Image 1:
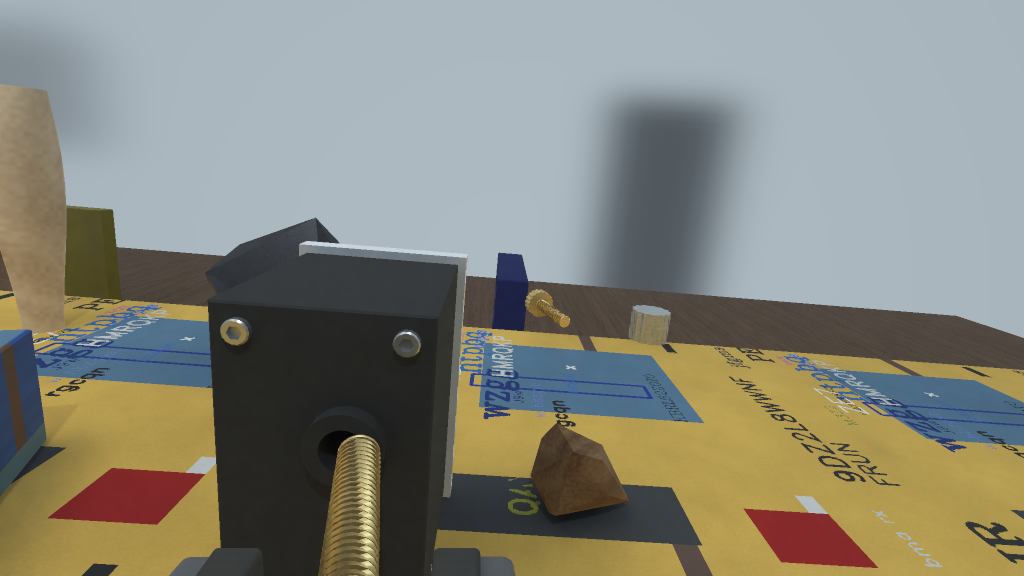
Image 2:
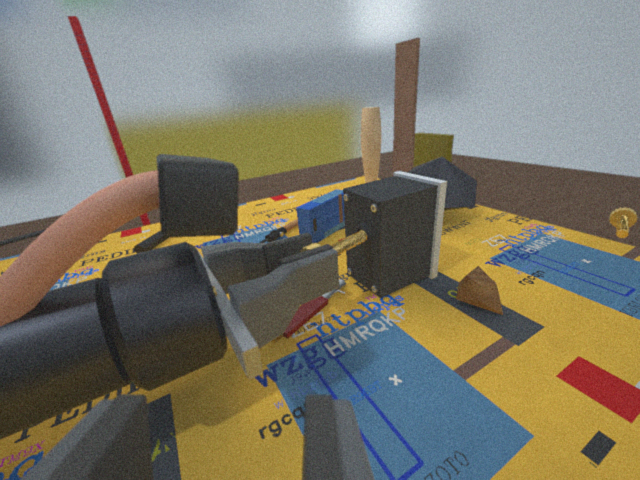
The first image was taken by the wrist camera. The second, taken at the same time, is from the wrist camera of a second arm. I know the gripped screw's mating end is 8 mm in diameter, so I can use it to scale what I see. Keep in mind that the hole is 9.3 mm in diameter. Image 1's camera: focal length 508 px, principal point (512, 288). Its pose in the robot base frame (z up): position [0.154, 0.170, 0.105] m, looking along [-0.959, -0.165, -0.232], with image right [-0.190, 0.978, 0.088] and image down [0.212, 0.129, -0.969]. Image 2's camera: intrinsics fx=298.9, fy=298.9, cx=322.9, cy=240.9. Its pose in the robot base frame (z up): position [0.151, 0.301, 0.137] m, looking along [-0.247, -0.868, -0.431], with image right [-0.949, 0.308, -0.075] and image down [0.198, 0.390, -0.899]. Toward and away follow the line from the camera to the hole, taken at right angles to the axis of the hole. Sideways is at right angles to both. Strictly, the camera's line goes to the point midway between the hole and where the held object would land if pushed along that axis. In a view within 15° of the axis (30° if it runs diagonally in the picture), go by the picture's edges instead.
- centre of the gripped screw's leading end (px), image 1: (359, 452)
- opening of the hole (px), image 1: (342, 452)
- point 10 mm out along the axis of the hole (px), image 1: (325, 484)
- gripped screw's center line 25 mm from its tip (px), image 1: (351, 547)
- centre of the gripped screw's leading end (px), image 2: (363, 235)
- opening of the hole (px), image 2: (361, 234)
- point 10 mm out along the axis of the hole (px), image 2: (349, 238)
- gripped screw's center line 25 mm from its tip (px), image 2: (337, 248)
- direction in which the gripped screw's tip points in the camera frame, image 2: [0.73, -0.34, 0.59]
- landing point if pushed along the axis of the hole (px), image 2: (364, 235)
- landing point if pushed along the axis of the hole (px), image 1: (360, 449)
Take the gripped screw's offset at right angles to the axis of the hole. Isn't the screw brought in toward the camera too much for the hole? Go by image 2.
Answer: Yes
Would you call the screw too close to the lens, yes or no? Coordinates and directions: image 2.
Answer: Yes
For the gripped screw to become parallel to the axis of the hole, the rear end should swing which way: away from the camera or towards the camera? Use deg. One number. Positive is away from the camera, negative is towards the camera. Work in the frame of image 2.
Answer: 10.5
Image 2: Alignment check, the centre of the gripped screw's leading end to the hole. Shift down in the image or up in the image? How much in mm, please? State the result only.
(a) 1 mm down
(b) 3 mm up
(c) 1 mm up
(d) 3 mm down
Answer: c
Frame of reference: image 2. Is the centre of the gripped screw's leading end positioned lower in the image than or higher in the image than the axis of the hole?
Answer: lower
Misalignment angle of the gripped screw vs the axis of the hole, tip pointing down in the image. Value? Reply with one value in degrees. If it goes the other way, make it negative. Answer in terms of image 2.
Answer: -5.8
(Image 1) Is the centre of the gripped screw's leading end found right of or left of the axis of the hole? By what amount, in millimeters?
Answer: right, 3 mm
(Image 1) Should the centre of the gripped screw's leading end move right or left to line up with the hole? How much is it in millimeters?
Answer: left, 3 mm
